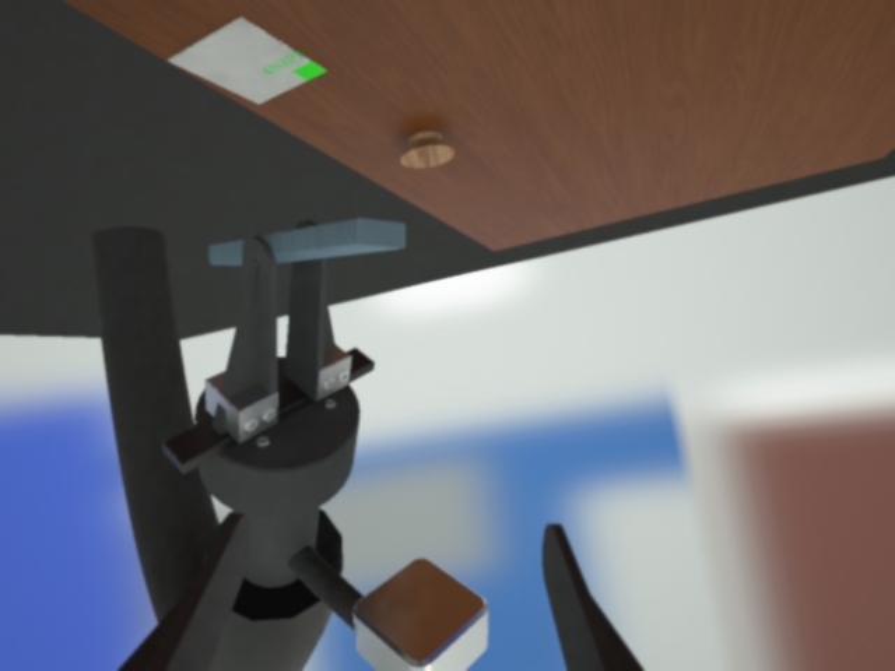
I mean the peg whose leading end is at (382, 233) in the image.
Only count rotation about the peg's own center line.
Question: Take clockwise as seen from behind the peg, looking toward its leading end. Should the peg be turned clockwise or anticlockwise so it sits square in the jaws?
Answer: Clockwise
